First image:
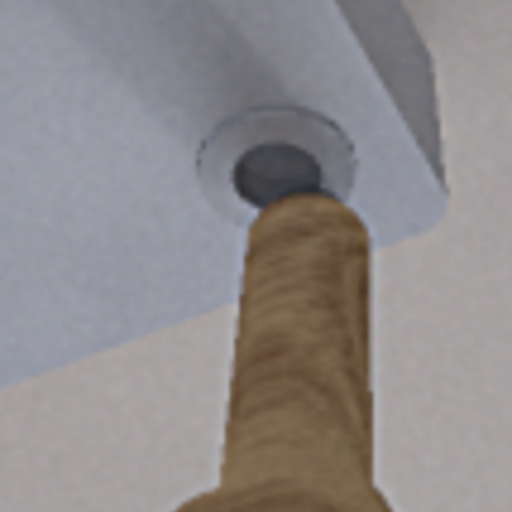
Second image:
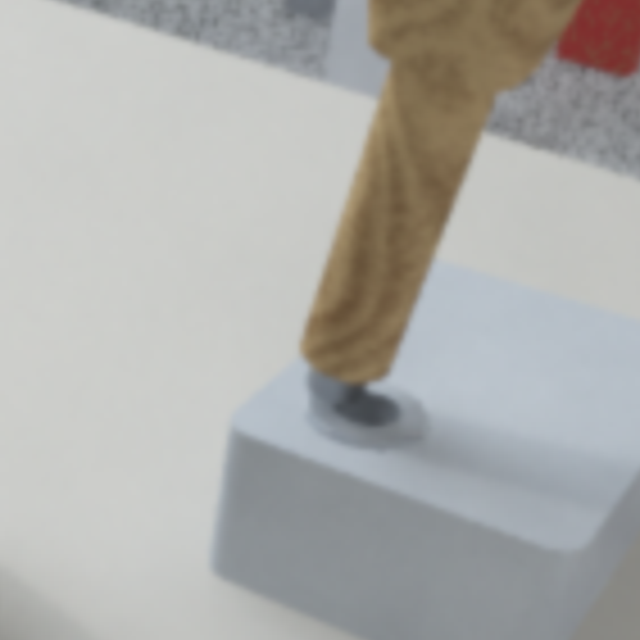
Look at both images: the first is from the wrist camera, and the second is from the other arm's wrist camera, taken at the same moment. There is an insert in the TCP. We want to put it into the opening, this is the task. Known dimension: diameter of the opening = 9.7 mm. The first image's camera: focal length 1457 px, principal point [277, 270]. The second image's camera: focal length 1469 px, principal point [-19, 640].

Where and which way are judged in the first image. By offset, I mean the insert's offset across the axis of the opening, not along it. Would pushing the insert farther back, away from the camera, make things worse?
Yes
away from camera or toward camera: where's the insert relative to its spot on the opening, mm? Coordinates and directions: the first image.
away from camera, 3.6 mm
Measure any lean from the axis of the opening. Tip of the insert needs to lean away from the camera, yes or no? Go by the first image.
No
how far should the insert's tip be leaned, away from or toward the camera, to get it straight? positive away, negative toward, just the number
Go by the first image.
-8°
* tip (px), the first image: [310, 217]
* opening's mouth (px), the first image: [277, 178]
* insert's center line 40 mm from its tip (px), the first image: [296, 480]
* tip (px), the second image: [334, 387]
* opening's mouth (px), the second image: [367, 408]
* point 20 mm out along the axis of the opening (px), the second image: [397, 277]
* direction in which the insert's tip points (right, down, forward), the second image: [-0.12, 0.69, 0.72]
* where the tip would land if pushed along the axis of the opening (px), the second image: [331, 401]
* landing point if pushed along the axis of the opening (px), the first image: [310, 204]
